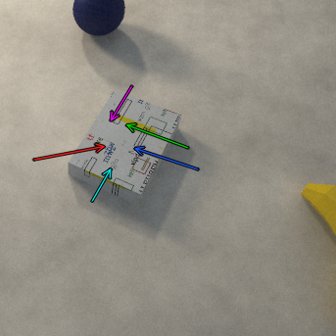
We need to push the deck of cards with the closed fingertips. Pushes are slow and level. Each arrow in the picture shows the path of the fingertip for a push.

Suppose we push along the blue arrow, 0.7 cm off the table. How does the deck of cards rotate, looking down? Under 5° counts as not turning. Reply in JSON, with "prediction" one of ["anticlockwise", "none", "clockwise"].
{"prediction": "none"}
